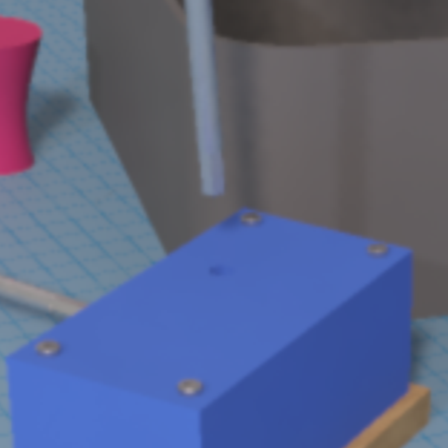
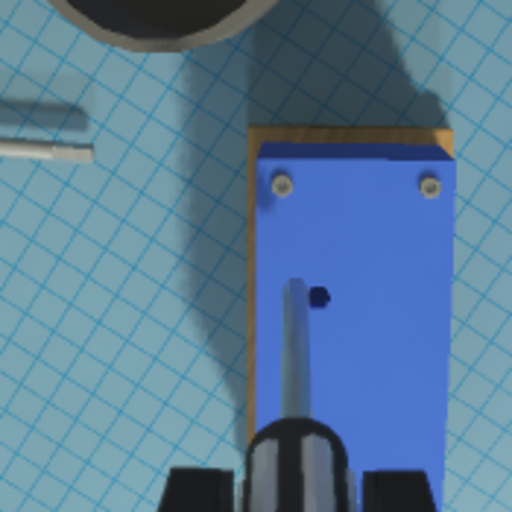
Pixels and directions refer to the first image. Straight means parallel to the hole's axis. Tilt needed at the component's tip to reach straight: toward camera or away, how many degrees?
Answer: Toward, 5.3°
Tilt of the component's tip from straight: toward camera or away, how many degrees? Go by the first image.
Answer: Away, 5.3°
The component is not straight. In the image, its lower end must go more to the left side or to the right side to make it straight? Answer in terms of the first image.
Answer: left
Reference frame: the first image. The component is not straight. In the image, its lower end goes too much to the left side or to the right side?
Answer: right
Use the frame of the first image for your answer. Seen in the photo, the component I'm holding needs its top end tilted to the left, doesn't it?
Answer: No
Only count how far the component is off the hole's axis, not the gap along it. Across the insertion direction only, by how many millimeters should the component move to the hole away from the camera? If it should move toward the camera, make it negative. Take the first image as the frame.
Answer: -7.2 mm
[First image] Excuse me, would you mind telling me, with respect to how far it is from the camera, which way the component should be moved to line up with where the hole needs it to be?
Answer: Nearer the camera
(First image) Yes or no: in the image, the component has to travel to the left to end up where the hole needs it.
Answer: No
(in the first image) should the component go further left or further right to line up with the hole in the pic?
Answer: further right
